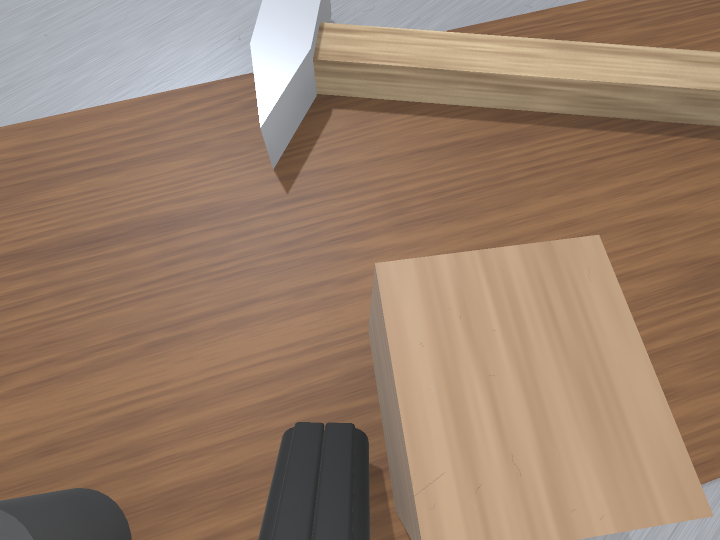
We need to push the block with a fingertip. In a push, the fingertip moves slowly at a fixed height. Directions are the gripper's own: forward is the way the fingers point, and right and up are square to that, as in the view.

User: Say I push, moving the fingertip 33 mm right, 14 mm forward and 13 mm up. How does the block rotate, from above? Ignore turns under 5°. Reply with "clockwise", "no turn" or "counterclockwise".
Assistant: clockwise

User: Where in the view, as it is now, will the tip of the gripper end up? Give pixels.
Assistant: (427, 392)

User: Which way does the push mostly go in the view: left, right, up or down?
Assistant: right

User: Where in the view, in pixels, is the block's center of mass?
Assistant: (483, 391)
